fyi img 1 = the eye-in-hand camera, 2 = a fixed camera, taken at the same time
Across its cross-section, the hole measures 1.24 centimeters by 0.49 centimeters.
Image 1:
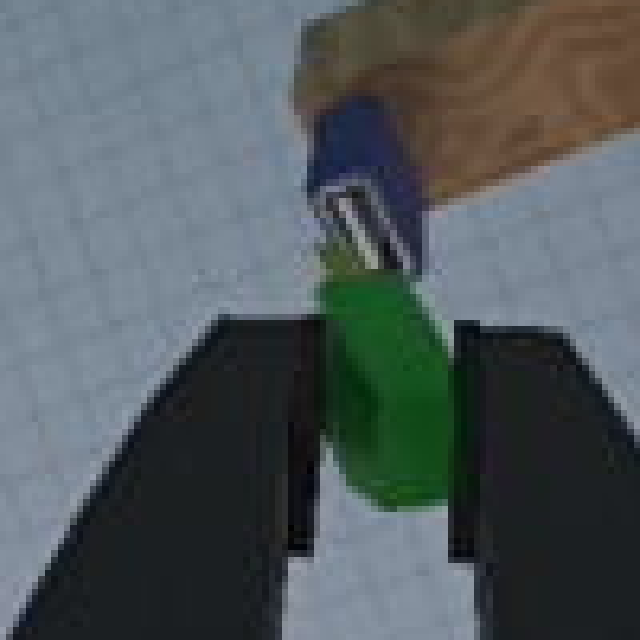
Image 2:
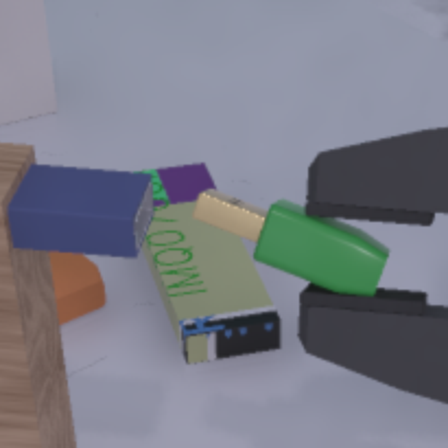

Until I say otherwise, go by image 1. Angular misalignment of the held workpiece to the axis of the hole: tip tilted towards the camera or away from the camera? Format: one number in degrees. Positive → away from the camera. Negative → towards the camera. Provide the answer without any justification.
2
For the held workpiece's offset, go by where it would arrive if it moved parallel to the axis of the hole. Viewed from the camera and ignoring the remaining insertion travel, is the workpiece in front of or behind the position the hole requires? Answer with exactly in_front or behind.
behind
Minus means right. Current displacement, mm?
3 mm
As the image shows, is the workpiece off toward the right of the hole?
No
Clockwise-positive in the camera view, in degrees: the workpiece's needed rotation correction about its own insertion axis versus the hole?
-27°
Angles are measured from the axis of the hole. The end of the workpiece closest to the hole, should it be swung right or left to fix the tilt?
It should be swung right.
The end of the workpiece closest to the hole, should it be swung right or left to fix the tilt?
It should be swung right.
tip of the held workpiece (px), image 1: (331, 291)
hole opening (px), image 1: (364, 233)
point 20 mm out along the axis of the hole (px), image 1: (358, 321)
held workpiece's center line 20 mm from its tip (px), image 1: (378, 382)
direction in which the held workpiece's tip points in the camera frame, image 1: [-0.29, -0.41, 0.87]
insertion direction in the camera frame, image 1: [0.00, -0.44, 0.90]
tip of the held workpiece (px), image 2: (201, 202)
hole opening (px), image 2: (143, 215)
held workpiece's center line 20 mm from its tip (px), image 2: (309, 244)
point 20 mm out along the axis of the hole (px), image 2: (256, 225)
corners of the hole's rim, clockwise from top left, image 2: (150, 184), (152, 209), (137, 246), (134, 221)
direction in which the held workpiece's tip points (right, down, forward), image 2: [-0.93, -0.35, -0.06]
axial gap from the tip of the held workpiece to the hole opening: 10 mm
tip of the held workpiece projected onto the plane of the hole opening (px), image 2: (141, 197)
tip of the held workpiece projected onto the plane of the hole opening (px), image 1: (336, 247)
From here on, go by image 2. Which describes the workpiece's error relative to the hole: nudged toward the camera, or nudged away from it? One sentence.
It's nudged toward the camera.
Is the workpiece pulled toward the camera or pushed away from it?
pulled
